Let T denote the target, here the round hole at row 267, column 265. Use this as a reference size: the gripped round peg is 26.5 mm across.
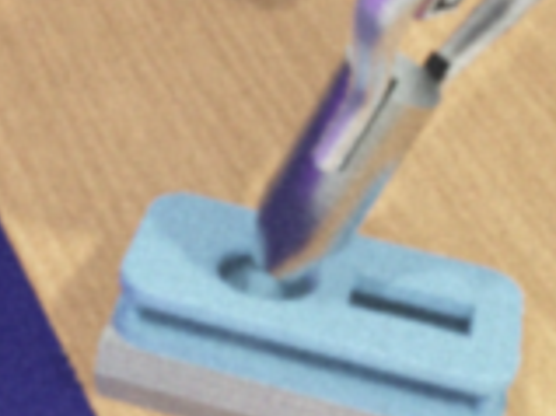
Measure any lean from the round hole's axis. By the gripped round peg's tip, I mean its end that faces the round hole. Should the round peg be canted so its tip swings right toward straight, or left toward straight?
Right
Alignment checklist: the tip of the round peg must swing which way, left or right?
right
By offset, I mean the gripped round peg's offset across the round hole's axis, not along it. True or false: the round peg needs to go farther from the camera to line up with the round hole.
True
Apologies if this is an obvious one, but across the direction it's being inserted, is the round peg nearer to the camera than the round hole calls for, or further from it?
nearer
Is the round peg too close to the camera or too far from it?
Too close
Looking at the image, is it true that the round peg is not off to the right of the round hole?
No
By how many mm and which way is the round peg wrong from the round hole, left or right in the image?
2.4 mm right
